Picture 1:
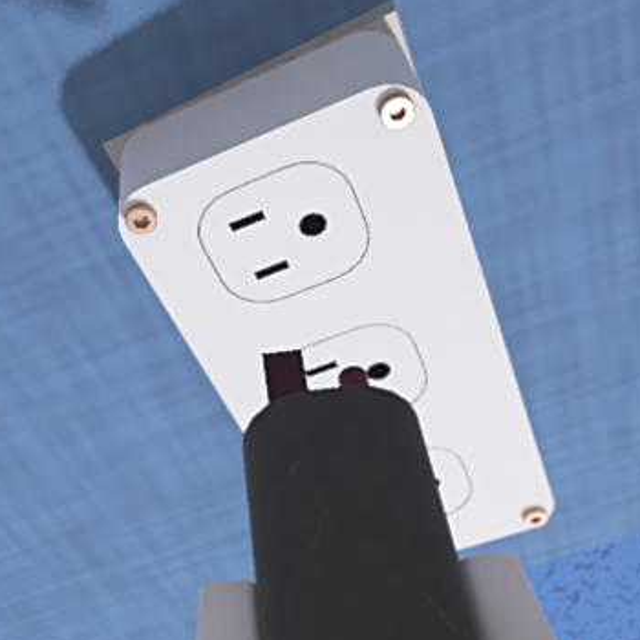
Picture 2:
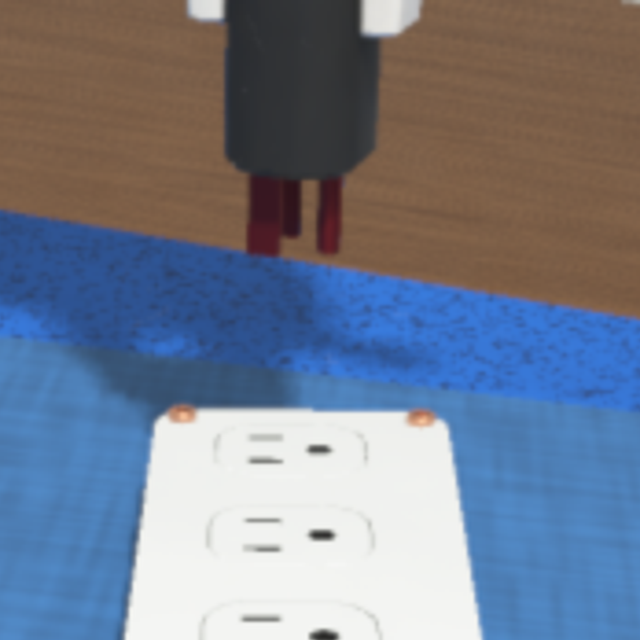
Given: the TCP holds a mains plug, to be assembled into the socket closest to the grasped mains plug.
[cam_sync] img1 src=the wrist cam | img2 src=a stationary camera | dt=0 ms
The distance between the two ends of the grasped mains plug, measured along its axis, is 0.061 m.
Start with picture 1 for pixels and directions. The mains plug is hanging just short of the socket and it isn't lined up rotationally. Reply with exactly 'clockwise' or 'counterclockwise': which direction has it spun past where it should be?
clockwise
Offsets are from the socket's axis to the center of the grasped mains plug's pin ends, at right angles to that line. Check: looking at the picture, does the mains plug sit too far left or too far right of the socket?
Too far right
